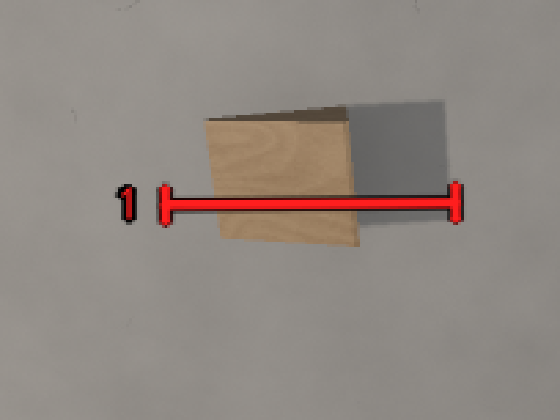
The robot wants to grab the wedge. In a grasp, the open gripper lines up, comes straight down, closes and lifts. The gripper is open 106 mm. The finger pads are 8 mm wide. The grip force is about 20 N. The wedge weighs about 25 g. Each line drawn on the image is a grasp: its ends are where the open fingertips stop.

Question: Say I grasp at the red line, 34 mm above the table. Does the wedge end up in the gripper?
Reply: No
